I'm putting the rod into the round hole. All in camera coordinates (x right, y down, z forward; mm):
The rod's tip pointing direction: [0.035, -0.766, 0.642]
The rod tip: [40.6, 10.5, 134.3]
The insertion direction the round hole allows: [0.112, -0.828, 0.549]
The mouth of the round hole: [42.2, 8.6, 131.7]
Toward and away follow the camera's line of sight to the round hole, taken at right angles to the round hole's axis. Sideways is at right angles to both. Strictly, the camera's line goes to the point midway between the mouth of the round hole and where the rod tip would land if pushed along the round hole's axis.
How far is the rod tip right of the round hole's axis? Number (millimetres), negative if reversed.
-2.4

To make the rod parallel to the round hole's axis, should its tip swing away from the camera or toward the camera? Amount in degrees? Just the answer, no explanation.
4.9° toward

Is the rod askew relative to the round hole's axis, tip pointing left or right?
Left

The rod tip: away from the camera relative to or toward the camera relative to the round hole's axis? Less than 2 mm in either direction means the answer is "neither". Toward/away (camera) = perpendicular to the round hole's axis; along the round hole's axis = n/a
Away
